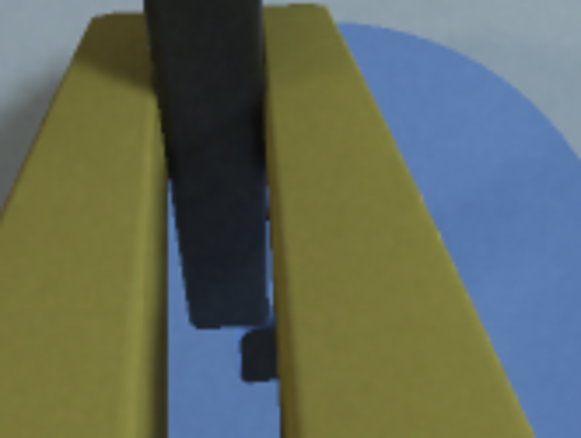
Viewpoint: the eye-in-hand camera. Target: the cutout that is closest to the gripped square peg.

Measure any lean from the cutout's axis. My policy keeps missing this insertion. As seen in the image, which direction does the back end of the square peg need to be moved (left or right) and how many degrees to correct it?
Left, 5 degrees
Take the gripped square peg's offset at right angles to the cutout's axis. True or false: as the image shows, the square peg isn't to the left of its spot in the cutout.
False
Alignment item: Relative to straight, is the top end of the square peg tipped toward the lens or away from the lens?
The top end is tipped 2° away from the lens.
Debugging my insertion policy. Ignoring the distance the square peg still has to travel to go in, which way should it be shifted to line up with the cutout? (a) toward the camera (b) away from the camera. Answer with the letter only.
a
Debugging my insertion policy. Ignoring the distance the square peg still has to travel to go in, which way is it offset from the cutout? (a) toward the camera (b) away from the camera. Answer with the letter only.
b
